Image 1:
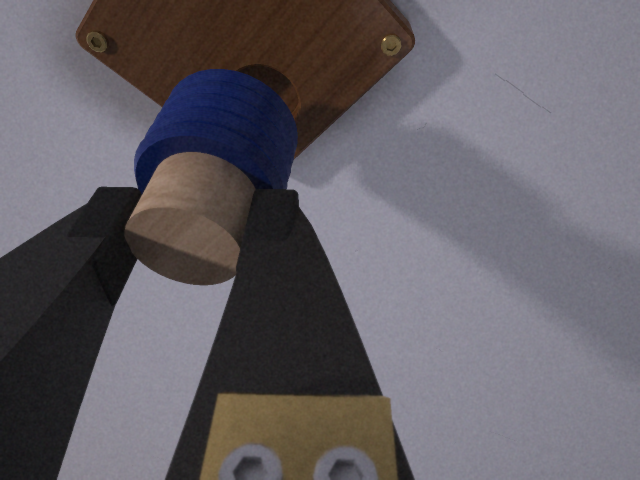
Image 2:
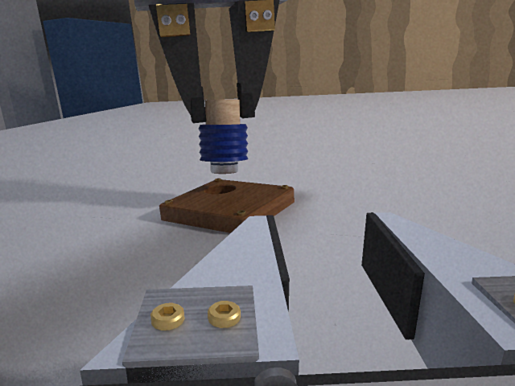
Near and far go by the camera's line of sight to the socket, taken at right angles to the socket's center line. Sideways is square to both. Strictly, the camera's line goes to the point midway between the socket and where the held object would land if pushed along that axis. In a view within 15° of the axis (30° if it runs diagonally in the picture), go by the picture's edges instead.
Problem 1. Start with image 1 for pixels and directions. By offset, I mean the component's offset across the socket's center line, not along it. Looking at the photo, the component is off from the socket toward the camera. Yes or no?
Yes
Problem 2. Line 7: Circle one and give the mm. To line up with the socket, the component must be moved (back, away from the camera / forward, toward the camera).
Back, away from the camera, 2.0 mm
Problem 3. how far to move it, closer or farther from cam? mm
farther, 2.0 mm
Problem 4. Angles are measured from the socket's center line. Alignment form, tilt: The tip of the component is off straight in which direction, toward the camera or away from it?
The tip is off straight by 7° toward the camera.
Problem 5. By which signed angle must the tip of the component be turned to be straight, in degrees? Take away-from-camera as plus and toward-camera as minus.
+7°
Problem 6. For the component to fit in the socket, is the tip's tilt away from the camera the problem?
No
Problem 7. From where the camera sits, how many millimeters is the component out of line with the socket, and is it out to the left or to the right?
4.8 mm, to the left
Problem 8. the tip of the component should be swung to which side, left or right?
left
